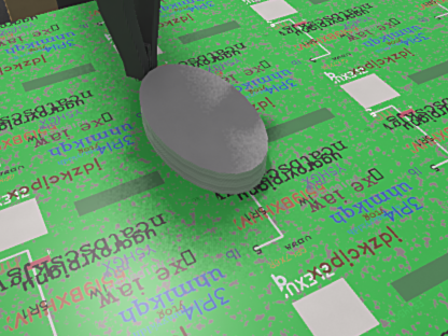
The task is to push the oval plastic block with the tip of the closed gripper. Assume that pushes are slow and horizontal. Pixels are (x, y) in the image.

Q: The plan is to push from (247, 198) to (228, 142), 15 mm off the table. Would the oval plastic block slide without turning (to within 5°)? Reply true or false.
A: false
